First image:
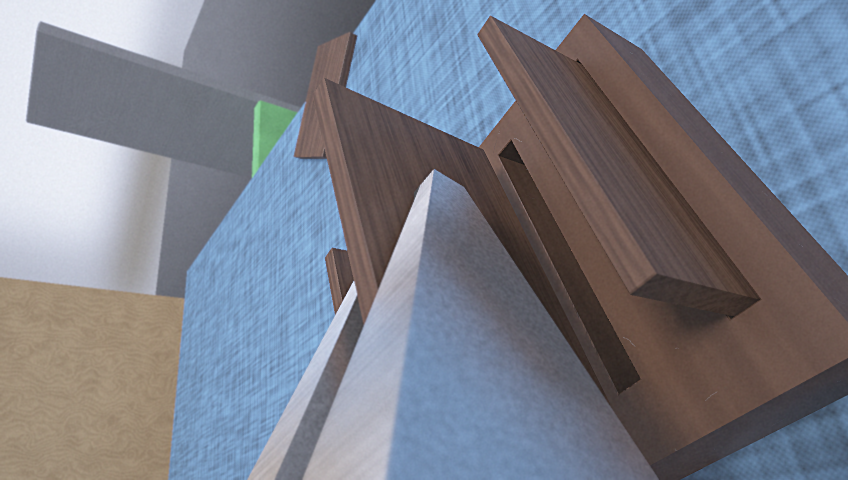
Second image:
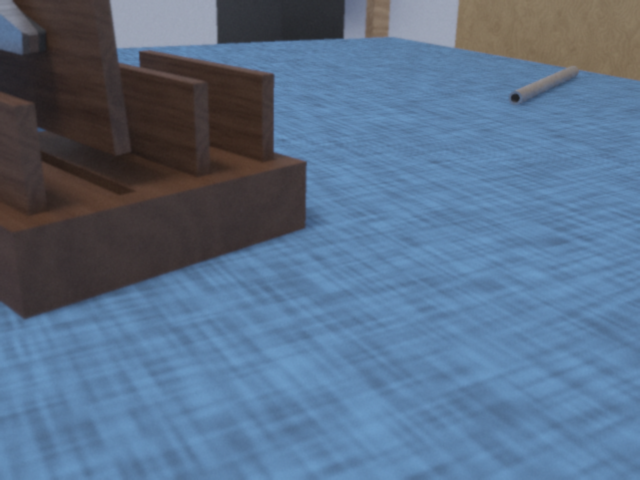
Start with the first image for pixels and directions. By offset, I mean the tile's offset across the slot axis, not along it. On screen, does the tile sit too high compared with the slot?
No

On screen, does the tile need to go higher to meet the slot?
Yes

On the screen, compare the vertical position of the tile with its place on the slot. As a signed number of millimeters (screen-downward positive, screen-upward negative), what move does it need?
-4.0 mm

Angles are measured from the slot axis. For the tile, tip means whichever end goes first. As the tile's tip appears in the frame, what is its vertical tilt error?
Tip tilted down

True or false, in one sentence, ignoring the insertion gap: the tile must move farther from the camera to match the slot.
True, it must move farther from the camera.

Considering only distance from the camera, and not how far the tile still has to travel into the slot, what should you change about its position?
Move it farther from the camera

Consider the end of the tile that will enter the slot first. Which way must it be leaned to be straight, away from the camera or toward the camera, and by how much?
Toward the camera, 2.6°

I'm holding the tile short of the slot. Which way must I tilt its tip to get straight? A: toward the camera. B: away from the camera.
A

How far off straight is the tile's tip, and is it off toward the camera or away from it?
2.6°, away from the camera
